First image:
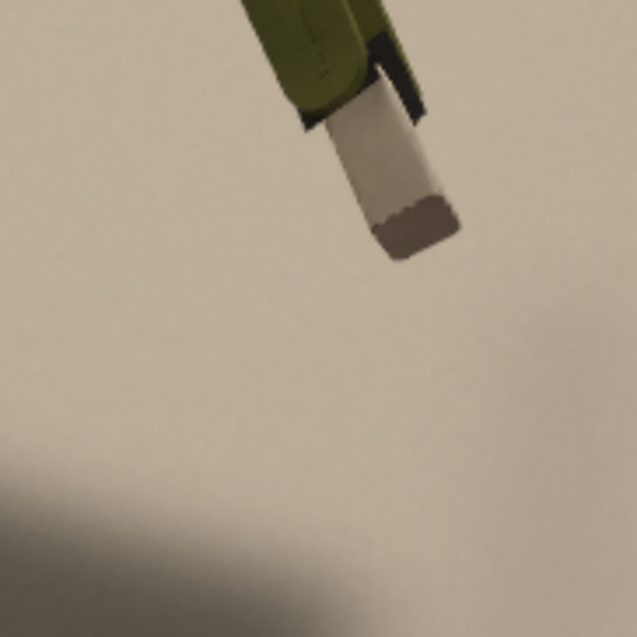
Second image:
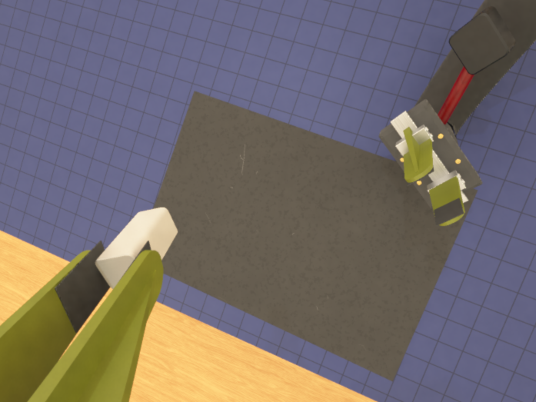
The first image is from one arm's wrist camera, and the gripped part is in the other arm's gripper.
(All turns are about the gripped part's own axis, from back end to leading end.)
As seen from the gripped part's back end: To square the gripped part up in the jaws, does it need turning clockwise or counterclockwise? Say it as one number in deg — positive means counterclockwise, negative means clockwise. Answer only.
-13

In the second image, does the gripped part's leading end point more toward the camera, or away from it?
Away
